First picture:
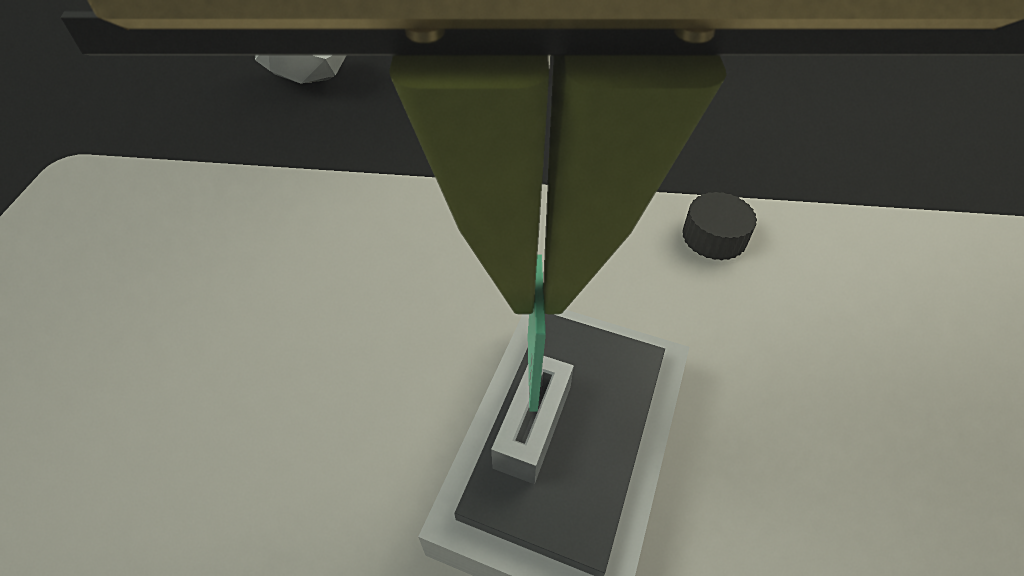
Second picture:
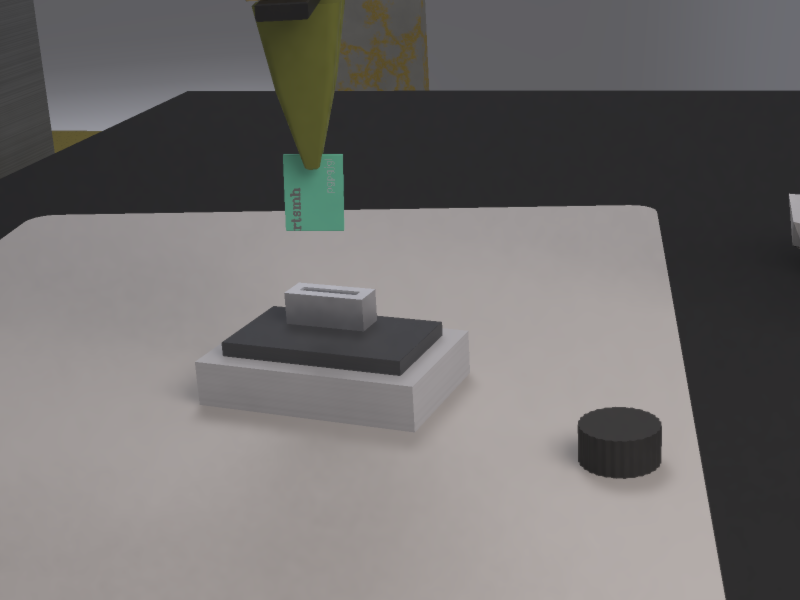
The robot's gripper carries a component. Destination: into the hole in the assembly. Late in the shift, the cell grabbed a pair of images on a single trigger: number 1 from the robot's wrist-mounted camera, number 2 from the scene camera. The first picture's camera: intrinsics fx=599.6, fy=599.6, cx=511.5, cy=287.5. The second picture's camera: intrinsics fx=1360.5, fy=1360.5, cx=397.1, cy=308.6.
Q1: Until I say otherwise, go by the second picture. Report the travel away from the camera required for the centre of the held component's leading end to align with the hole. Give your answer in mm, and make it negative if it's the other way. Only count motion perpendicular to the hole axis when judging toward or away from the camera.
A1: -2
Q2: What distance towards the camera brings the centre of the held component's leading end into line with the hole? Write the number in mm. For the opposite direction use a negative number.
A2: 2
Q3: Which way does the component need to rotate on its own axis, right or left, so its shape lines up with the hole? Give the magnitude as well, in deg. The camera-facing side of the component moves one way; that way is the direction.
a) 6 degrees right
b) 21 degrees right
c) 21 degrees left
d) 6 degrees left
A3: c
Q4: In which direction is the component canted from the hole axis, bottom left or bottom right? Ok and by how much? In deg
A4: 3 degrees left
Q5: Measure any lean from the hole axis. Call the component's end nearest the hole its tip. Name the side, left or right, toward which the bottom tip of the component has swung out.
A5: left
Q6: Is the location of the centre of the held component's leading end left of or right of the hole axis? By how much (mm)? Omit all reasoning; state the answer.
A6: 4 mm left
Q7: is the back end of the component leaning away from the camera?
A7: no
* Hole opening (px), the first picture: (534, 405)
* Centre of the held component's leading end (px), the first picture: (532, 371)
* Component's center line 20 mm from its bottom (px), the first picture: (536, 324)
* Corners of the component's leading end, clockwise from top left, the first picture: (527, 335), (535, 335), (537, 411), (529, 411)
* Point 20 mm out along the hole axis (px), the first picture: (536, 370)
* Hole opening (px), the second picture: (329, 290)
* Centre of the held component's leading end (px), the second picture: (315, 230)
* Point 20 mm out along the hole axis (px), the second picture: (326, 245)
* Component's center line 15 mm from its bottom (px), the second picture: (314, 195)
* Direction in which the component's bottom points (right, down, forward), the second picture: [0.01, 0.93, 0.36]
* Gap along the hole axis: 26 mm
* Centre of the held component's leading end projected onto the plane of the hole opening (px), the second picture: (319, 290)
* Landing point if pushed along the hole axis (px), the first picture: (530, 418)
